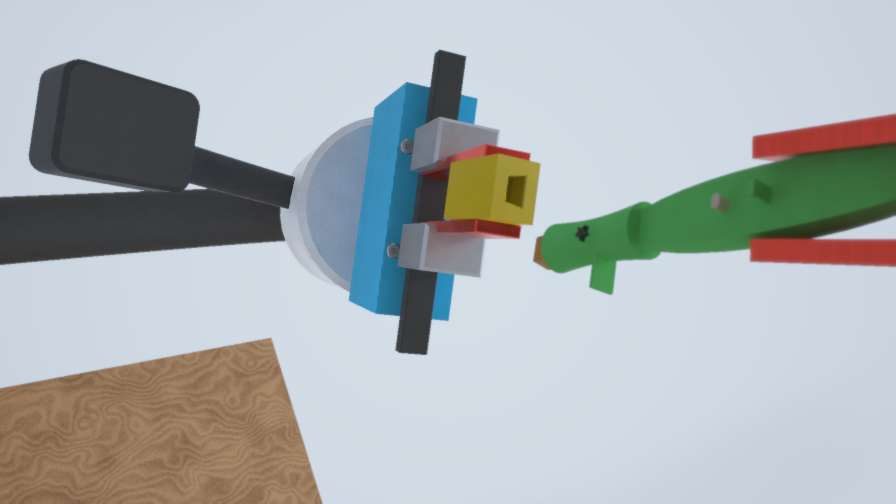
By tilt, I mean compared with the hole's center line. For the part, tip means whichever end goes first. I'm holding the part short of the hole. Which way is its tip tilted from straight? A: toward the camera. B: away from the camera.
A

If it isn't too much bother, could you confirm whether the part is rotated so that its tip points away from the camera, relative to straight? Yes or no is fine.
No

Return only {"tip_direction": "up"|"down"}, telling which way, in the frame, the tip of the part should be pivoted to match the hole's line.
{"tip_direction": "up"}

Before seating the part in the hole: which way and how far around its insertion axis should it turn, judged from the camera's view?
counterclockwise 9.2°

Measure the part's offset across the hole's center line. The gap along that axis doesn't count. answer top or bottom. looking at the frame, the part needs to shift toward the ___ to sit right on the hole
top

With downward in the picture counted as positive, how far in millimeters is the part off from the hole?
+14.0 mm

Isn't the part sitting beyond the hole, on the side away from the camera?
No

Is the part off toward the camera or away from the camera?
toward the camera

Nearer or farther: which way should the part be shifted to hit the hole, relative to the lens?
Farther
